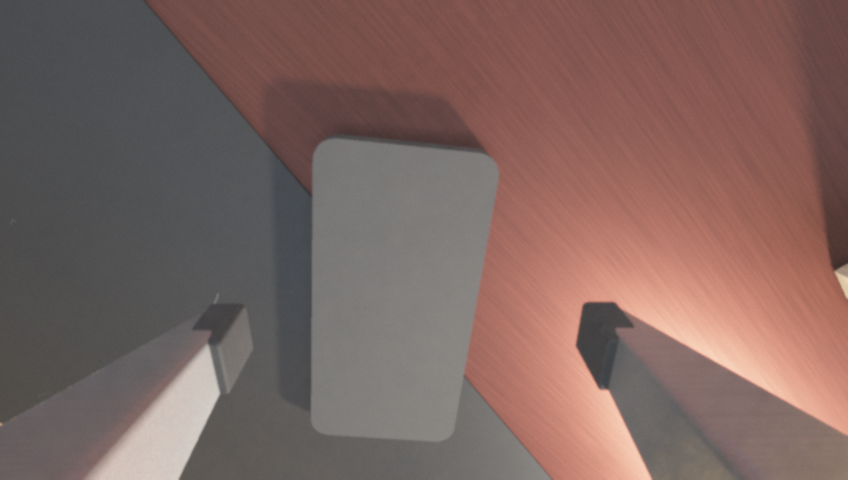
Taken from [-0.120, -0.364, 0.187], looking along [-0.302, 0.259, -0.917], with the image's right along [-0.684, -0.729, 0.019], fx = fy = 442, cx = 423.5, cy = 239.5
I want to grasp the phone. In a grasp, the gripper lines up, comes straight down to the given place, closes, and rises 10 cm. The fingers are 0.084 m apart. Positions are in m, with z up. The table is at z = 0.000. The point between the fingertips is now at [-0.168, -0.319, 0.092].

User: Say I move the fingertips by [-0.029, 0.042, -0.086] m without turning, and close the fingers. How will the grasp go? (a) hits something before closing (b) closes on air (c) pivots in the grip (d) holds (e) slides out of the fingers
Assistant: d

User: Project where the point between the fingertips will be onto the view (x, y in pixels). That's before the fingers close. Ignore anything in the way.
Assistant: [393, 310]

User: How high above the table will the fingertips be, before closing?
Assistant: 0.006 m
